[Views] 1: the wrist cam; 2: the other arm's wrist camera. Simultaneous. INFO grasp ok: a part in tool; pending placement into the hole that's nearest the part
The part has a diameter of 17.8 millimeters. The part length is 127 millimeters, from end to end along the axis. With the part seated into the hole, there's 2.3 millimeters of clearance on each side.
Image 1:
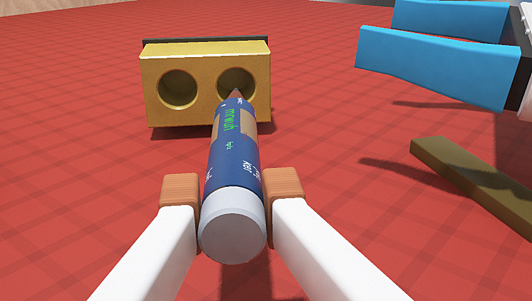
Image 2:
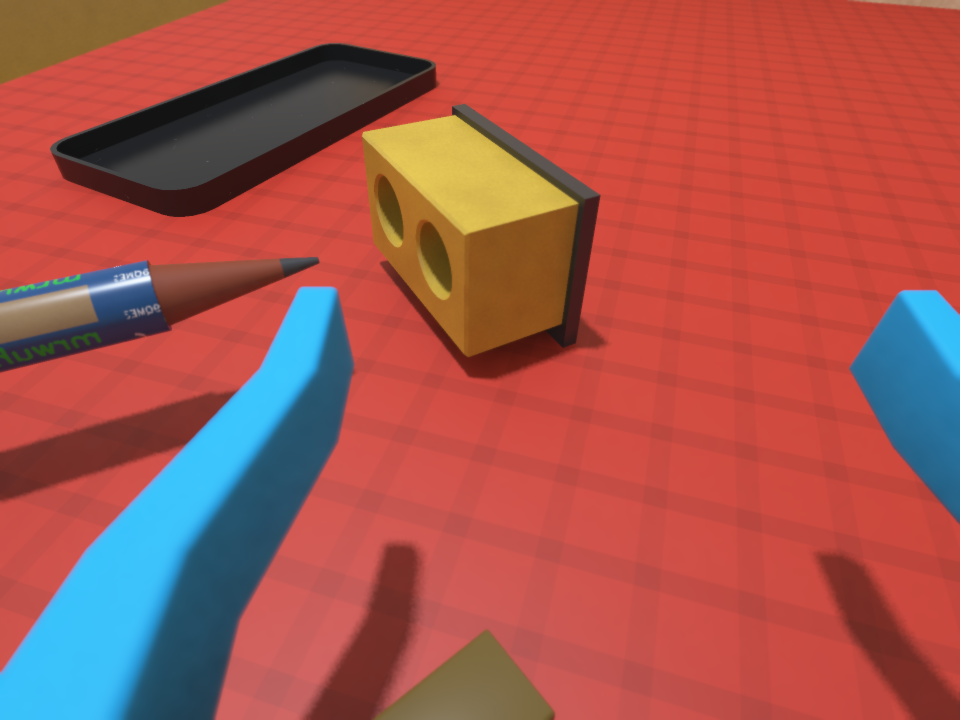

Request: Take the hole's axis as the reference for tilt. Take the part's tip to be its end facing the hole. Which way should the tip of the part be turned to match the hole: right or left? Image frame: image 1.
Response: Left

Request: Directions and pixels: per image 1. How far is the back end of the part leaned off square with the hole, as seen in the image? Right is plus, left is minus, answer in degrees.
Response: -3.4°

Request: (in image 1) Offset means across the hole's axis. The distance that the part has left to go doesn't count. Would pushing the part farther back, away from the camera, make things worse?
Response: No

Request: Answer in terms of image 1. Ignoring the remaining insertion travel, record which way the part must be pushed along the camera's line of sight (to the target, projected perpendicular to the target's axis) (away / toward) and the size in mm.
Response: Away, 9 mm

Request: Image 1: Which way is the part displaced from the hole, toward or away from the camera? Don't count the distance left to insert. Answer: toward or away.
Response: toward
